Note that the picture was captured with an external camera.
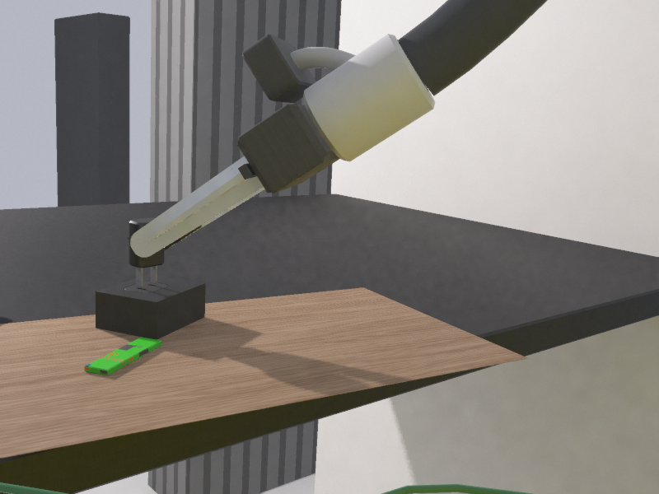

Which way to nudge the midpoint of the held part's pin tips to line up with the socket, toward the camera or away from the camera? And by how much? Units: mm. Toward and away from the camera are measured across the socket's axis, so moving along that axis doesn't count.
Can't tell exactly from this view: probably between 6 mm toward and 6 mm away. I'd look again from closer, or from another side.
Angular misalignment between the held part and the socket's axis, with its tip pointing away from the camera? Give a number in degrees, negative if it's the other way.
1
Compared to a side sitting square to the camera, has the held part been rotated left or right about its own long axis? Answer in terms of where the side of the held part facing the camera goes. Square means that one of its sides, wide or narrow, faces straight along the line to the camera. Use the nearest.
Right
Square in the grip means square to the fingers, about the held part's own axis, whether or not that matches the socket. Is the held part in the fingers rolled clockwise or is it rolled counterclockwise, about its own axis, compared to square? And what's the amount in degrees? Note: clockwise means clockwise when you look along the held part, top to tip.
Clockwise, 30°
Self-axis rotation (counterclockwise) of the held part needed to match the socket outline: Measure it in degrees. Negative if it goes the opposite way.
19
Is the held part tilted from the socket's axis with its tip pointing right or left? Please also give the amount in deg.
0°
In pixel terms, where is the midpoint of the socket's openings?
(146, 286)
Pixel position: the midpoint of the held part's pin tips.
(146, 284)
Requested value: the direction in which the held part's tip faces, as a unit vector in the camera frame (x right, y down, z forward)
[-0.06, 0.98, 0.20]
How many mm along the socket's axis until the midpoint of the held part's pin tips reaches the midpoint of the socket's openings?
2 mm
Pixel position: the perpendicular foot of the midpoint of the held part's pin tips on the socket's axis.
(146, 284)
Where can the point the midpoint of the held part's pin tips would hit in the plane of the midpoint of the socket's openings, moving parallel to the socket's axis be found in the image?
(146, 286)
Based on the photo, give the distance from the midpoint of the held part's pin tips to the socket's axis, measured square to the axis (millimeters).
0 mm
